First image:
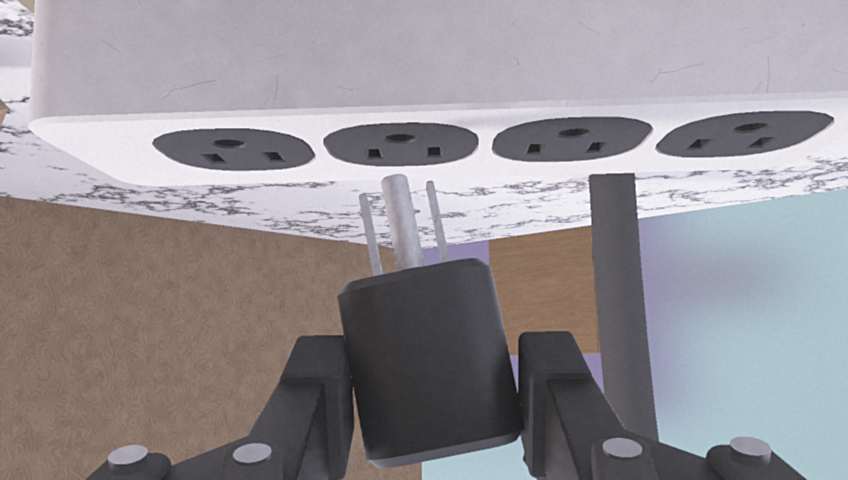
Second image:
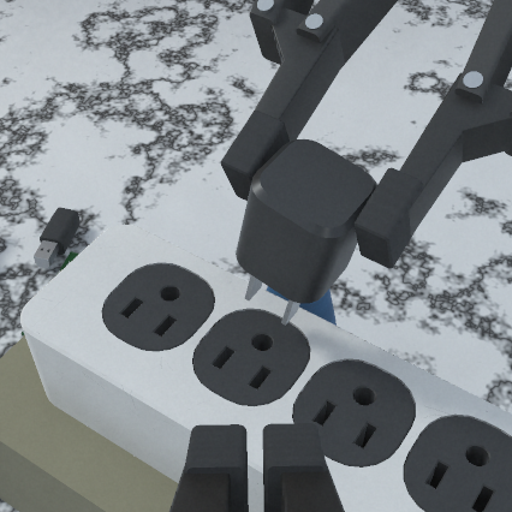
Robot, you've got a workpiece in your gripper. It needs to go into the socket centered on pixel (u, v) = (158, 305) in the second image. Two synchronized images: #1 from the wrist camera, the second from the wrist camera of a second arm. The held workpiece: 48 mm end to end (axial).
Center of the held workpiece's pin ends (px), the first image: (395, 184)
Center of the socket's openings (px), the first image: (237, 151)
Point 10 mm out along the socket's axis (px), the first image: (236, 199)
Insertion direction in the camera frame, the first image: [-0.02, -0.99, 0.14]
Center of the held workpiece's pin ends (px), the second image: (280, 294)
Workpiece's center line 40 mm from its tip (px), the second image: (310, 203)
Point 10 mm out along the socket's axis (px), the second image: (155, 283)
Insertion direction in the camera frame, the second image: [0.01, 0.61, 0.80]
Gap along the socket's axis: 11.3 mm
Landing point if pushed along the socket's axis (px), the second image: (279, 318)
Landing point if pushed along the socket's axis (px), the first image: (394, 124)
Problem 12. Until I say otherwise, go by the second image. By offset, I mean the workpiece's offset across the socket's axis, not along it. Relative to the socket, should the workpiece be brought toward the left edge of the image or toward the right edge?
It should be brought toward the left edge.
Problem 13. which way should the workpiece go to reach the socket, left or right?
left
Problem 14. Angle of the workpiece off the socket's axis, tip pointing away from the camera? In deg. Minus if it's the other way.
5.8
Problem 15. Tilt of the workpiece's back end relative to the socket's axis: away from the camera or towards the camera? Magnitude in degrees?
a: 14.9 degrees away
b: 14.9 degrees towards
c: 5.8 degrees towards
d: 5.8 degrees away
c
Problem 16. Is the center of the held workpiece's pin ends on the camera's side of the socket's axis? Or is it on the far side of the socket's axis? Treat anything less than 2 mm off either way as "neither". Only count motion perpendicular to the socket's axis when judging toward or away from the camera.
Camera's side
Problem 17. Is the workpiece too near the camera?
Yes
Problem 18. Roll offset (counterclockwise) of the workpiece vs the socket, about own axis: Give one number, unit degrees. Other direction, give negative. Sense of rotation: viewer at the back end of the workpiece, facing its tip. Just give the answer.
-1.1
